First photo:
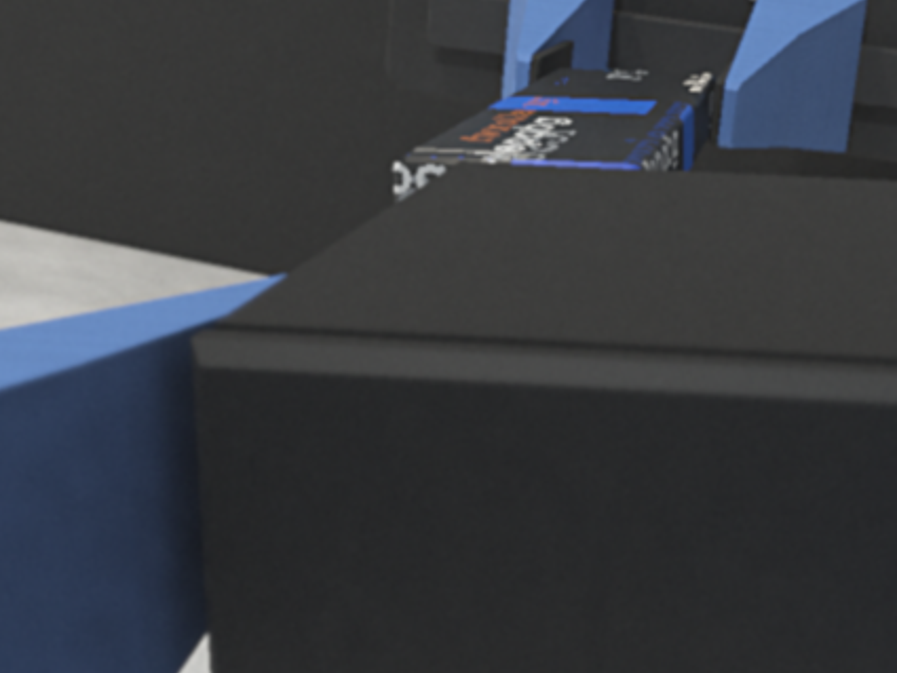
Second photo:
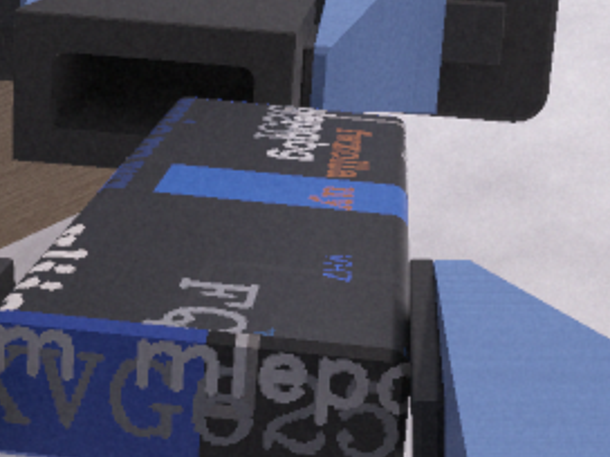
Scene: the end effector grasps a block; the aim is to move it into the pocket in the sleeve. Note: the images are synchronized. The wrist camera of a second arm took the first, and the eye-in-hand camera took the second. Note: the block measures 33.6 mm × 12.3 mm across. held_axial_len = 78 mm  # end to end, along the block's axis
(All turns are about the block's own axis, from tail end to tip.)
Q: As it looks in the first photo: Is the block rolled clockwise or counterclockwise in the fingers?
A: counterclockwise

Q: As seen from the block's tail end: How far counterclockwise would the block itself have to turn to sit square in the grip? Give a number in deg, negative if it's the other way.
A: 6

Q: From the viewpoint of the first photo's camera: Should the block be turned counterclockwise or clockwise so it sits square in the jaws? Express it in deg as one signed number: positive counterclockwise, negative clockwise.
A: -6

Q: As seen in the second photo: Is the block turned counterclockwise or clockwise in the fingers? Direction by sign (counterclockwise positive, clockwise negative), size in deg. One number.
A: -6
